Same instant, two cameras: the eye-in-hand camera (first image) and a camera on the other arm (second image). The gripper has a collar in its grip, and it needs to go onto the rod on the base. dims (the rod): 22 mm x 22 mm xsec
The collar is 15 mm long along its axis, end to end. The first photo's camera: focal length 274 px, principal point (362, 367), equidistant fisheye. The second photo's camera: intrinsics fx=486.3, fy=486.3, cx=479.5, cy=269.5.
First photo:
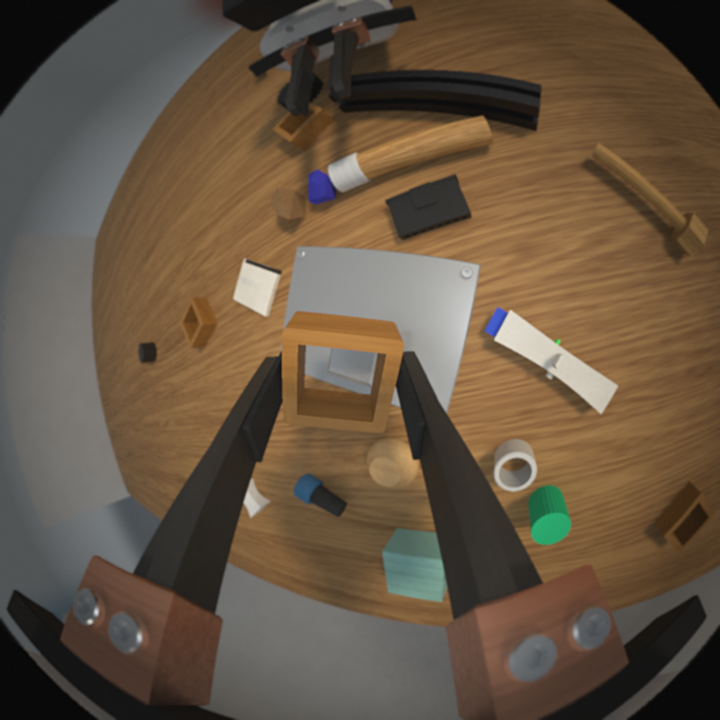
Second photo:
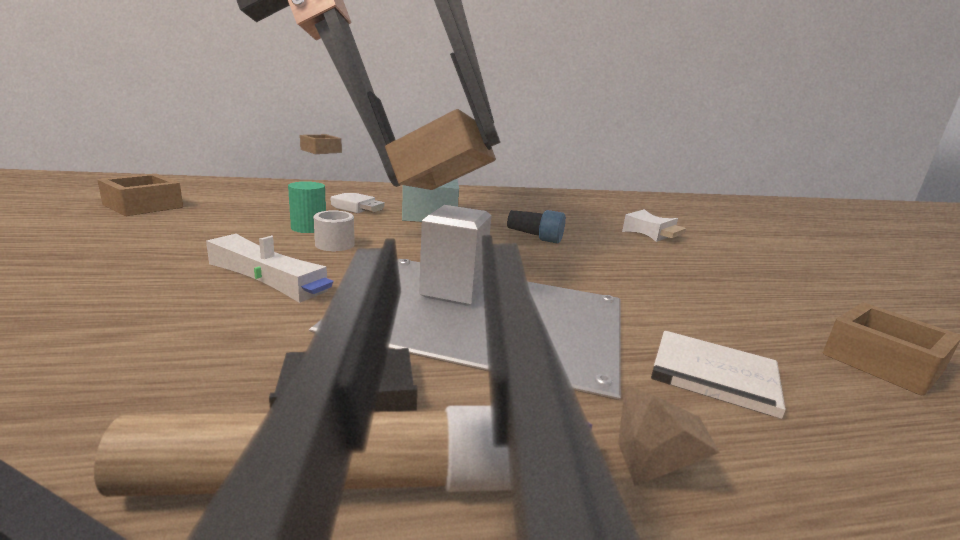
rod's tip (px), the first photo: (352, 353)
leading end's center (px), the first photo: (340, 361)
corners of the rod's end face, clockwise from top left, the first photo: (336, 326), (378, 335), (368, 383), (329, 370)
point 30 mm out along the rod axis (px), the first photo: (301, 362)
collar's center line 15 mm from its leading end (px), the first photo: (338, 386)
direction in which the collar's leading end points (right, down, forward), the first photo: [-0.03, -0.47, 0.88]
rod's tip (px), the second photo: (458, 212)
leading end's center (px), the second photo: (450, 171)
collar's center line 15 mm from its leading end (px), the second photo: (436, 135)
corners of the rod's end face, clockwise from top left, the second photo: (428, 215), (444, 204), (486, 211), (474, 222)
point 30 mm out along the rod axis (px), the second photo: (463, 134)
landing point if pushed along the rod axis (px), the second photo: (447, 211)
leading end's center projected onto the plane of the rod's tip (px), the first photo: (362, 357)
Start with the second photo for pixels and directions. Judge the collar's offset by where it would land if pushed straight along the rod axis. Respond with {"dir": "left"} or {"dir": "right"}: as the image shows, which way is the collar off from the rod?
{"dir": "left"}
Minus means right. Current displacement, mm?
4.2 mm
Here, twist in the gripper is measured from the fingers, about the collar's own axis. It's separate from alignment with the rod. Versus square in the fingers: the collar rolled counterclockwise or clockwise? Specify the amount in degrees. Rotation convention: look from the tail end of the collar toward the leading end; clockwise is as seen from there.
clockwise, 9°
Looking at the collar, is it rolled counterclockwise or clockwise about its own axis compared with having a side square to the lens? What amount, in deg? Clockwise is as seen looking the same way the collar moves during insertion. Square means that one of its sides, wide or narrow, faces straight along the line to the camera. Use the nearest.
clockwise, 18°
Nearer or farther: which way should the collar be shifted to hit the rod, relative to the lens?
Nearer
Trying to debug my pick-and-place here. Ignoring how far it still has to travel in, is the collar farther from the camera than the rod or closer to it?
Farther
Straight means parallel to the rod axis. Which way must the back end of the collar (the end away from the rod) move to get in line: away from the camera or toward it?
Toward it
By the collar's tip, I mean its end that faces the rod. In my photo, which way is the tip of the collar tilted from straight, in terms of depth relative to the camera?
Toward the camera
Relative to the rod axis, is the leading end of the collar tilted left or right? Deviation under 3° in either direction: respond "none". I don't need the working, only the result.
right
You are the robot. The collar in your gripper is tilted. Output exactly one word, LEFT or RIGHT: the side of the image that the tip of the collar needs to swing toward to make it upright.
LEFT
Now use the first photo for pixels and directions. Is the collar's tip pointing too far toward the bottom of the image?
No
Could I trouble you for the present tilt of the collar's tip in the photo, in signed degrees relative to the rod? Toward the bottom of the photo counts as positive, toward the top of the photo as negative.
-26°
